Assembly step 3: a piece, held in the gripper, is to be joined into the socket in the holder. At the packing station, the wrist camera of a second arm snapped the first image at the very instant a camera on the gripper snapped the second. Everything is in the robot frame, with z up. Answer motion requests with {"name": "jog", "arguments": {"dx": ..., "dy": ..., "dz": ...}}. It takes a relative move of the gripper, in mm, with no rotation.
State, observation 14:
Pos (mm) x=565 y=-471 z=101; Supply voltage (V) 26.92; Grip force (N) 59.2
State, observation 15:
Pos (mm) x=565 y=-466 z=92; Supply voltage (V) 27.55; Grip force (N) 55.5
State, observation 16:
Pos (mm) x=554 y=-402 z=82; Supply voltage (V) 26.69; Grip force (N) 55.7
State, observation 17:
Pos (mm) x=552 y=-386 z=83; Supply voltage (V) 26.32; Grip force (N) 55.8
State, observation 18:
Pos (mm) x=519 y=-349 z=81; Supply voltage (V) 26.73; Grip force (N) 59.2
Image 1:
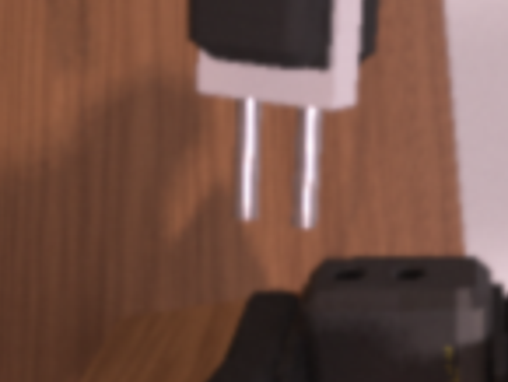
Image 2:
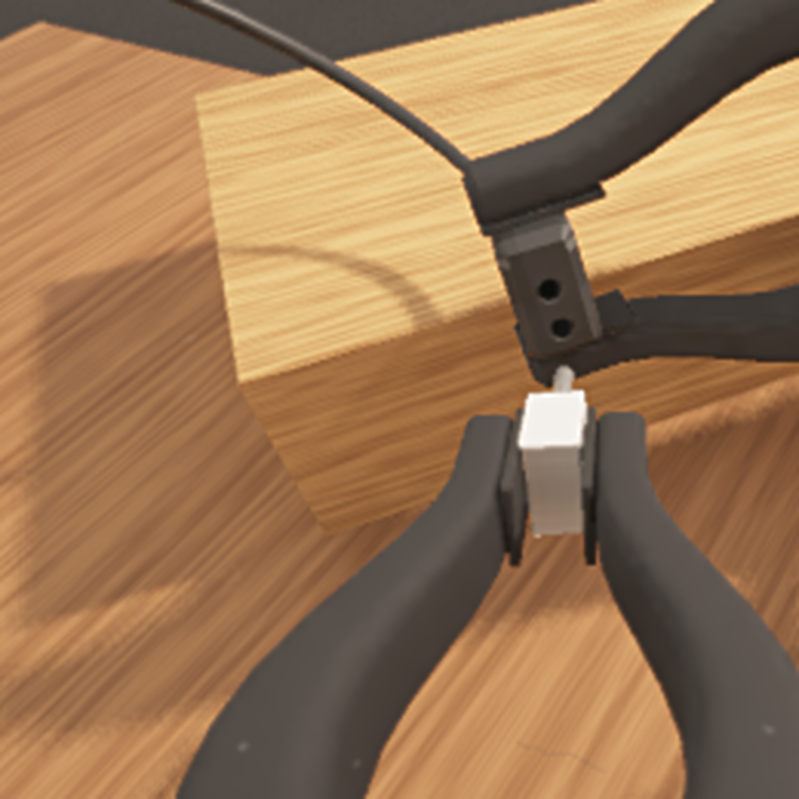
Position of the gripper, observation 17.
x=552 y=-386 z=83
